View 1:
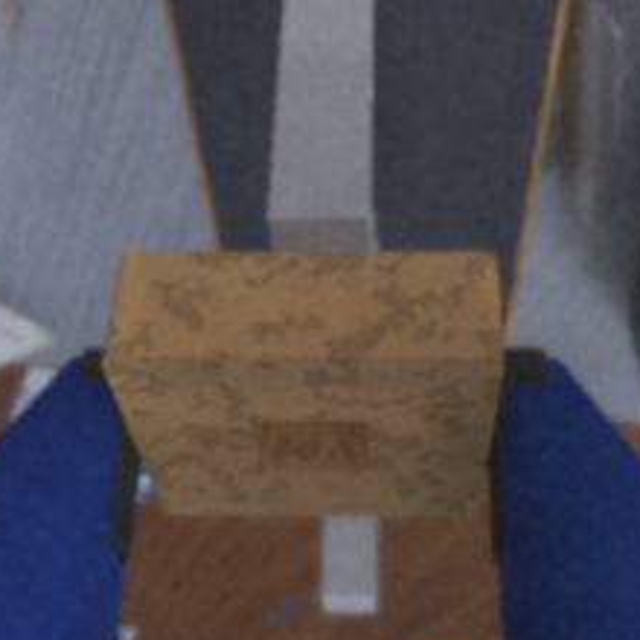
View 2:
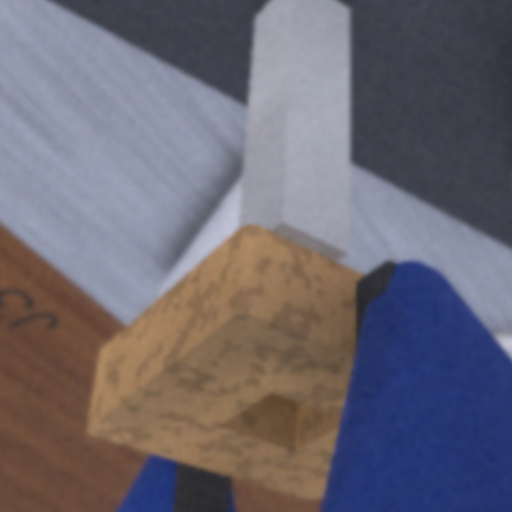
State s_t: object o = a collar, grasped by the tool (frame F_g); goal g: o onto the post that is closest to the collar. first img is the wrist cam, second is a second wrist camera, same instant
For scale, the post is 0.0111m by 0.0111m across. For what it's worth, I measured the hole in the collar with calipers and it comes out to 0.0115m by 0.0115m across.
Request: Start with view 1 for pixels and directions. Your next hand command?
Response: It's lined up and straight, so guide it straight on.
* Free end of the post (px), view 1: [320, 248]
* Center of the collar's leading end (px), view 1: [316, 348]
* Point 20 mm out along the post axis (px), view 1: [314, 404]
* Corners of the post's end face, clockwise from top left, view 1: [267, 218], [368, 218], [369, 276], [276, 276]
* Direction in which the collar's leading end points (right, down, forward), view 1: [0.02, -0.84, 0.55]
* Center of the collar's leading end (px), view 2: [287, 341]
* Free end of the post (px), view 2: [292, 257]
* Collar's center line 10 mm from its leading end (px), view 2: [284, 411]
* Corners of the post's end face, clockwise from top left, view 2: [235, 261], [282, 221], [349, 253], [300, 289]
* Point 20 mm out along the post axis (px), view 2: [286, 387]
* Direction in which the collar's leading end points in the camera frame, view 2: [0.01, -0.84, 0.55]
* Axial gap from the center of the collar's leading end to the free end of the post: 13.4 mm
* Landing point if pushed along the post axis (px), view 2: [290, 256]
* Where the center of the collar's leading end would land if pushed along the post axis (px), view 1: [320, 247]
